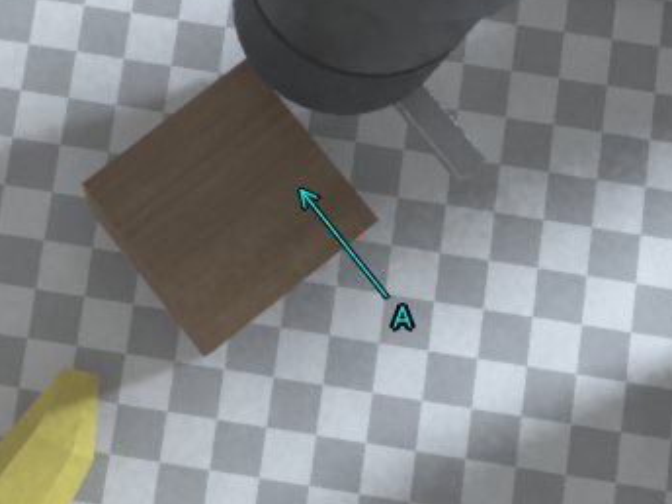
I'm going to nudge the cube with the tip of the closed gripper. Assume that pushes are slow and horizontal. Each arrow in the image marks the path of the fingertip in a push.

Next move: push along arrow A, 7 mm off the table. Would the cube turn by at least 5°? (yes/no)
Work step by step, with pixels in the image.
The push goes from [386, 296] to [301, 190].
In the image, it goes mostly up.
The center of mass is at [224, 215]. Projected to the push's height, it's at [220, 224].
The push's line passes right of the center of mass.
Pushing up, right of the center of mass, turns it counterclockwise.
Answer: yes
